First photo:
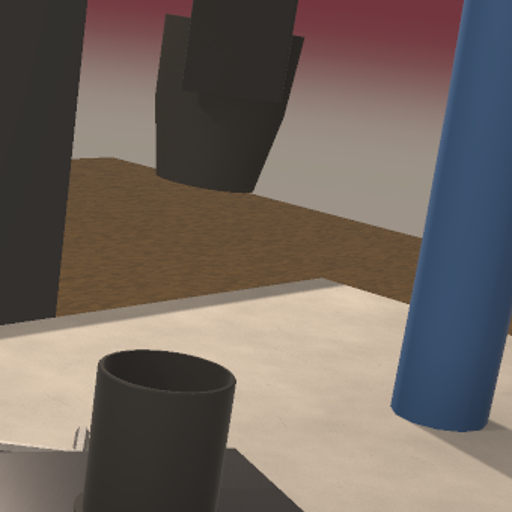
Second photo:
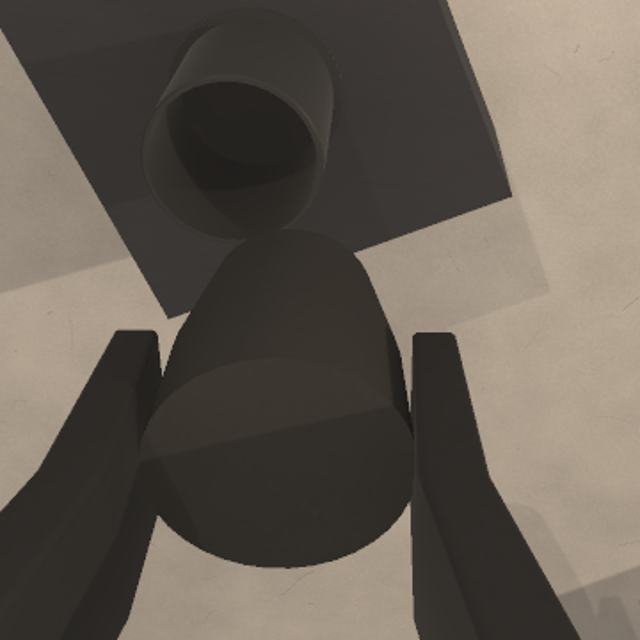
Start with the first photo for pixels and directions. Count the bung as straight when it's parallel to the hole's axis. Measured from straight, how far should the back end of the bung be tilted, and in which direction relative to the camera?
2°, toward the camera

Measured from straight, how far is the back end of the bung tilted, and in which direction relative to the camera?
2°, away from the camera

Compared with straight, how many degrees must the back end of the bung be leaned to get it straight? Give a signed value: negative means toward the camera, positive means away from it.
-2°

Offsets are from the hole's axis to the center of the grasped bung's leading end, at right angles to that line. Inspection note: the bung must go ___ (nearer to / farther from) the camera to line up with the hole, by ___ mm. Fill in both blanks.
Nearer to, 14.5 mm

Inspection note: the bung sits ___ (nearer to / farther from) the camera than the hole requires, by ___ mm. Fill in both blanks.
Farther from, 14.5 mm

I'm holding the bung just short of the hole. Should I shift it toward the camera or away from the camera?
I should shift it toward the camera.

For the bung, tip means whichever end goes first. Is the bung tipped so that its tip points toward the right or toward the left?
Its tip points toward the left.

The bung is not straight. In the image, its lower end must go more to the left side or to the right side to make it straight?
right

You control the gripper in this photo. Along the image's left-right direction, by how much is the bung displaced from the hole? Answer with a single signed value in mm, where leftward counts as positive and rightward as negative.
-2.8 mm

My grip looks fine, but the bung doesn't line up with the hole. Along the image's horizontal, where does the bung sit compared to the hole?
To the right of it.
